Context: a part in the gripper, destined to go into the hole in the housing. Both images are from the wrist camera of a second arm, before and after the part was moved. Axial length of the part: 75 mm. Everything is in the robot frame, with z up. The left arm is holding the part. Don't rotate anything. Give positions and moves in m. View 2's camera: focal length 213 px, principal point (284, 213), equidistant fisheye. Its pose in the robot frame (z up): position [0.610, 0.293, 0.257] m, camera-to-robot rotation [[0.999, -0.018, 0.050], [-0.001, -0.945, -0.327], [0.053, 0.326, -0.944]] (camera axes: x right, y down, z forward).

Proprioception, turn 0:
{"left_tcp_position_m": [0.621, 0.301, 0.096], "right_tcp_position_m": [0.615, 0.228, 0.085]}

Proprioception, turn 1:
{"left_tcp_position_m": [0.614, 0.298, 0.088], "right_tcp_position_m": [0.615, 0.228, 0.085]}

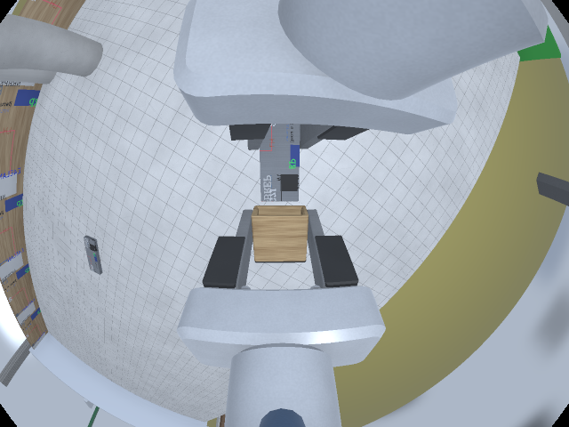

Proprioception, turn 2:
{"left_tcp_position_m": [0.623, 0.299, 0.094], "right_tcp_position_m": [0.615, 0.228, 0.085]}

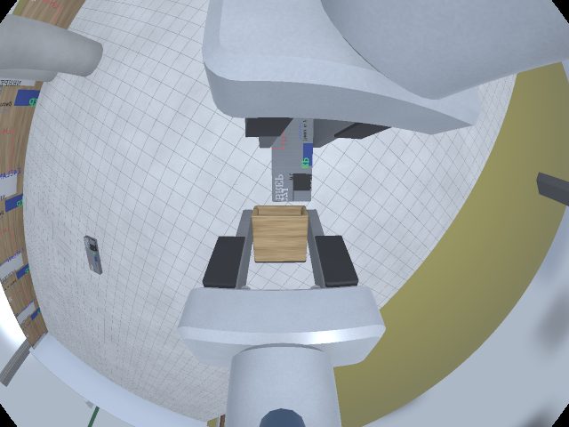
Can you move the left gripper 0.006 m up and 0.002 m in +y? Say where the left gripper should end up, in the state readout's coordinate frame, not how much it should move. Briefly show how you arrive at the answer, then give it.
Now at [0.623, 0.299, 0.094]
Move by [0.000, 0.002, 0.006]
x: 0.623 + 0.000 = 0.623
y: 0.299 + 0.002 = 0.301
z: 0.094 + 0.006 = 0.100
Answer: [0.623, 0.301, 0.100]
